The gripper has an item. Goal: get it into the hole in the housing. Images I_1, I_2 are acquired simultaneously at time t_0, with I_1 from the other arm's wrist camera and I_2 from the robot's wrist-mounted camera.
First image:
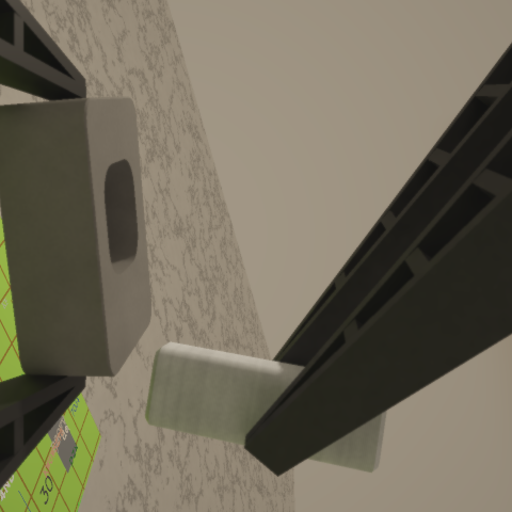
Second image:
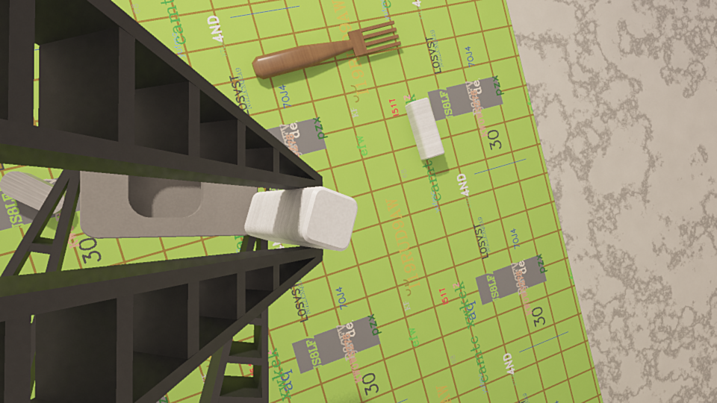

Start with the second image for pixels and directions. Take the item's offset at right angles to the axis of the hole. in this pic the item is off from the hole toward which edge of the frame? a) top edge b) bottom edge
b
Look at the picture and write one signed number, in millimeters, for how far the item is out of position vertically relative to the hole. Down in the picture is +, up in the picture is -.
+11.7 mm
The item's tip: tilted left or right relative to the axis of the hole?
Left
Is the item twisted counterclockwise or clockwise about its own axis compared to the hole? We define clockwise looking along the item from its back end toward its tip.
Clockwise
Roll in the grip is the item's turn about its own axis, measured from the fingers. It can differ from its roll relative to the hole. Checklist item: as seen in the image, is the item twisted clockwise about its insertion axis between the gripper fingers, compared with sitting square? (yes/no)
Yes
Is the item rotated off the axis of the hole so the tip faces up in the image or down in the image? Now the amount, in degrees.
Up, 0.8 degrees
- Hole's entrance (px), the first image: (122, 215)
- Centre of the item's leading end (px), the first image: (156, 380)
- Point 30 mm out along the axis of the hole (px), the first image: (262, 210)
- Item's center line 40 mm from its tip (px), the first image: (356, 421)
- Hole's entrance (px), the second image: (167, 183)
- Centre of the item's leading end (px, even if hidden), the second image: (267, 217)
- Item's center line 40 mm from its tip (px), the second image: (325, 219)
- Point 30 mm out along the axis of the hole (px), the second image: (170, 175)
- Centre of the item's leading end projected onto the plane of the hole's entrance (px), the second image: (263, 217)
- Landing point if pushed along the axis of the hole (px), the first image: (121, 379)
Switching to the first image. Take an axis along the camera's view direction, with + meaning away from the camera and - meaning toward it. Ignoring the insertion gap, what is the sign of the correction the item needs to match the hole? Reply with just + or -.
+
